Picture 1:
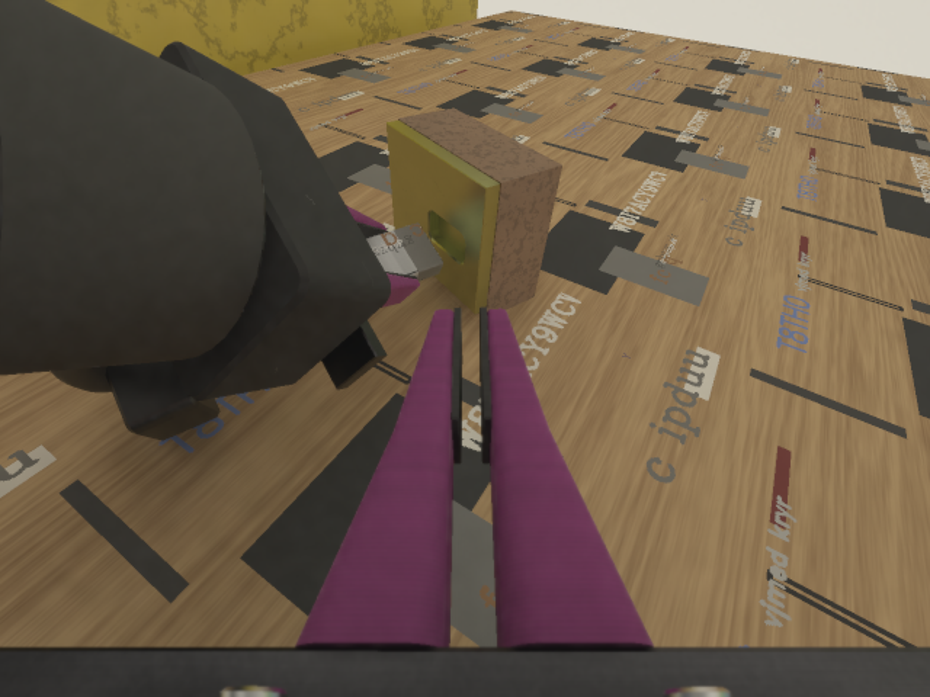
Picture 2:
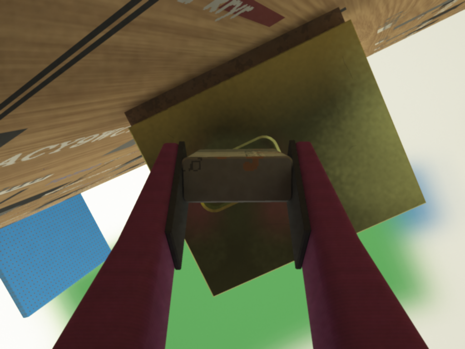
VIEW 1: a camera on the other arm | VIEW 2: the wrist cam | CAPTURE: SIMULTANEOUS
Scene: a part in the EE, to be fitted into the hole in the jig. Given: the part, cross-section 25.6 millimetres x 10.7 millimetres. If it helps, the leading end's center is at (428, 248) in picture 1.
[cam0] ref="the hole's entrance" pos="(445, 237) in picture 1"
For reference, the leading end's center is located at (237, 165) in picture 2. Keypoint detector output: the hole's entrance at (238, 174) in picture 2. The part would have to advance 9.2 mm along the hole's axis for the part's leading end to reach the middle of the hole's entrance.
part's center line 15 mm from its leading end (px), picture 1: (402, 257)
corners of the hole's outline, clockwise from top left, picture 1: (428, 208), (464, 237), (463, 266), (428, 237)
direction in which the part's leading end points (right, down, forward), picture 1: [0.81, -0.40, 0.44]
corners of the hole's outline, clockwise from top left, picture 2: (188, 172), (270, 133), (289, 176), (208, 213)
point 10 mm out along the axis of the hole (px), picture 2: (239, 178)
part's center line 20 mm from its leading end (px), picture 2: (237, 173)
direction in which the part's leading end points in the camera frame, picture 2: [0.01, -0.13, 0.99]
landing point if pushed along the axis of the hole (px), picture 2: (237, 163)
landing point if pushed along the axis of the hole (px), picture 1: (444, 242)

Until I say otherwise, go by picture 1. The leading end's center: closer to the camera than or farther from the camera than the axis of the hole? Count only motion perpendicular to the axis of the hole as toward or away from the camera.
farther

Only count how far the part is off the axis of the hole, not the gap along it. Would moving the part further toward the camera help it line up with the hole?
Yes

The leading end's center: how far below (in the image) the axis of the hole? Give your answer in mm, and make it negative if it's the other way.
2.4

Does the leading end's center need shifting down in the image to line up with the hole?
no

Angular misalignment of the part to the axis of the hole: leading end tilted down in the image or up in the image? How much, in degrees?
0 degrees

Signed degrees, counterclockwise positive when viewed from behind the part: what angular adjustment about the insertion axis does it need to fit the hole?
+25
